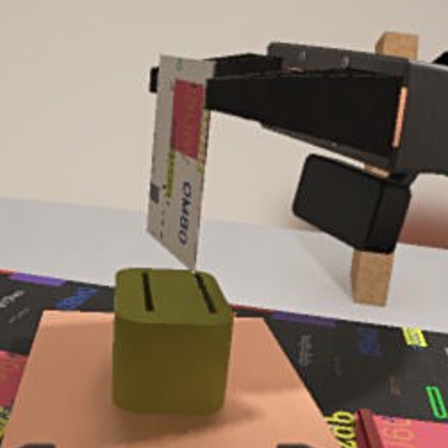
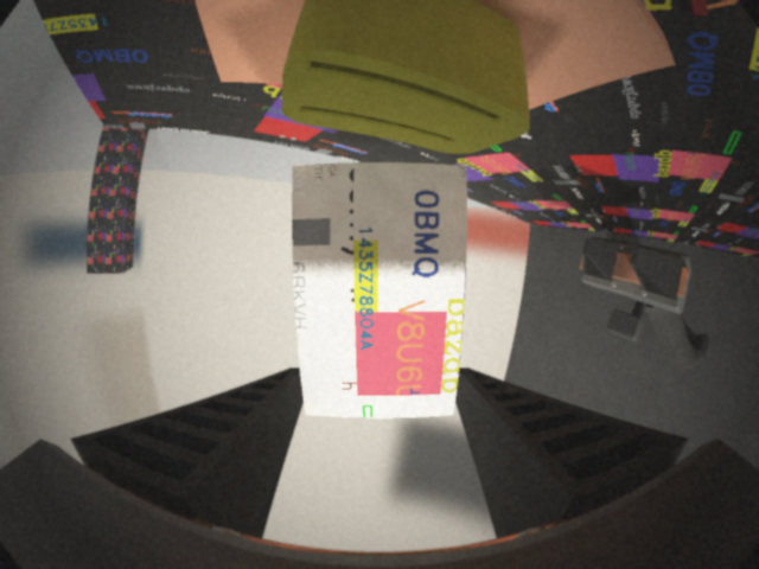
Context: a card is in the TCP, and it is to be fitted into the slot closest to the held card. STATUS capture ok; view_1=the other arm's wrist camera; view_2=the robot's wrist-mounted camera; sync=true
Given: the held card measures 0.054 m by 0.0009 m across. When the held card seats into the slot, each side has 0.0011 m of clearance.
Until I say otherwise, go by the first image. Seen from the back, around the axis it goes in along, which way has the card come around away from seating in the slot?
Counterclockwise
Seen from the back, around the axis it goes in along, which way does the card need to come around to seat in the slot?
Clockwise
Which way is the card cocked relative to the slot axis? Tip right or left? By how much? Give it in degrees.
left, 1°
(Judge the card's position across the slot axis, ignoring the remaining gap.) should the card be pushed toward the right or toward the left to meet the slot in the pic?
toward the left
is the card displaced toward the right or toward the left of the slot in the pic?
toward the right
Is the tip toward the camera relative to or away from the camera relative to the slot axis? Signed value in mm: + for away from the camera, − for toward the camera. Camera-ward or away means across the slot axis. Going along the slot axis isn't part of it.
+3
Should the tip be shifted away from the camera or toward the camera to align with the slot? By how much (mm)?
toward, 3 mm
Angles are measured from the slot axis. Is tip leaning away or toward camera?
away
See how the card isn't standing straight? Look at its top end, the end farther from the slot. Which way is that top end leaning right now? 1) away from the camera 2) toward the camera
2
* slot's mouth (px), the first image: [147, 289]
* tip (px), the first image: [168, 250]
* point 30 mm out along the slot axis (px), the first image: [151, 224]
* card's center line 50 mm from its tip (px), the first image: [178, 141]
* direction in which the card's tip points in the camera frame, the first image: [-0.08, 0.93, 0.36]
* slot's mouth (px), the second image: [383, 122]
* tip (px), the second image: [379, 162]
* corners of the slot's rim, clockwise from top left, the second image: [302, 106], [454, 139], [450, 141], [301, 110]
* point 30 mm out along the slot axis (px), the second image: [374, 204]
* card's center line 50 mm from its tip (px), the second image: [379, 323]
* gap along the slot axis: 18 mm
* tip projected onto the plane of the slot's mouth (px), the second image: [384, 111]
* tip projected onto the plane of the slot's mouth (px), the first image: [166, 288]
